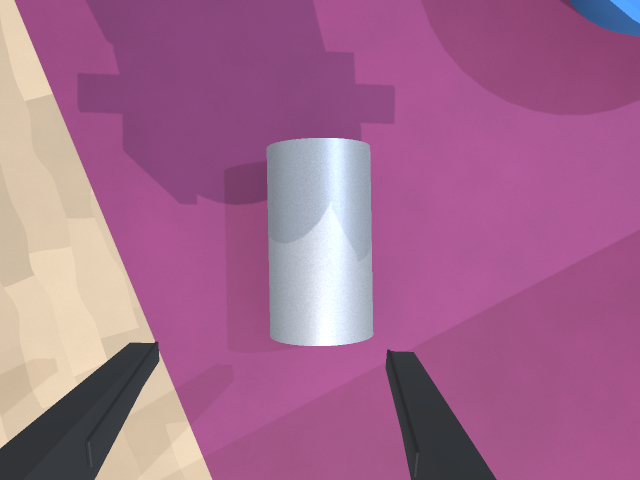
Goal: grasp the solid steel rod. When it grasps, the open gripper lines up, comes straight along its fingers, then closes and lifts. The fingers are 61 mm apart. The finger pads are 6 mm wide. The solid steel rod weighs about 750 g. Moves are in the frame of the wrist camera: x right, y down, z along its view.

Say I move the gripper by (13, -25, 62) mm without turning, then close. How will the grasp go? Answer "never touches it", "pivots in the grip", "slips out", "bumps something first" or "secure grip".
secure grip
